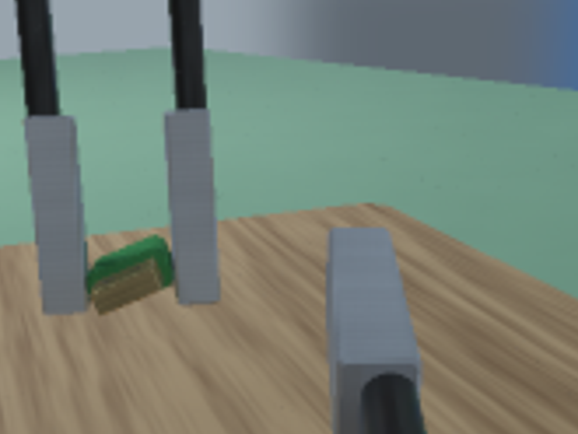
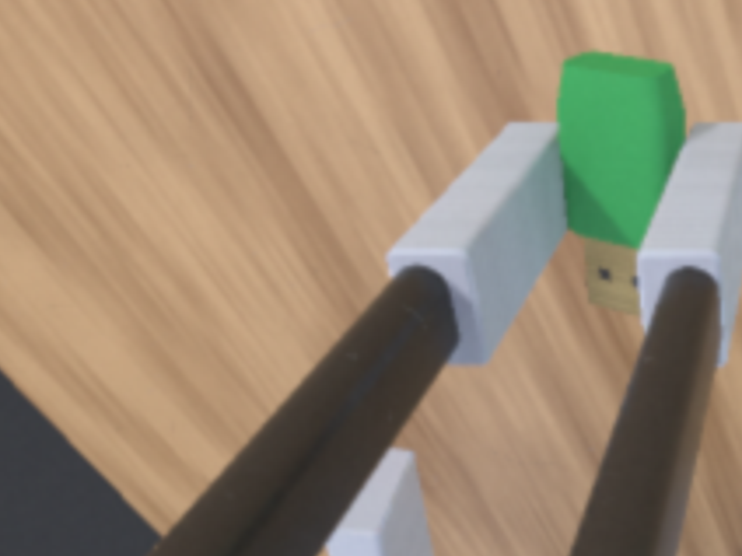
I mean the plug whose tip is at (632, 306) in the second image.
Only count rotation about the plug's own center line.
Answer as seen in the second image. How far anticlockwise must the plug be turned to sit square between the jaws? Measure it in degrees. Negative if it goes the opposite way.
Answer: 20
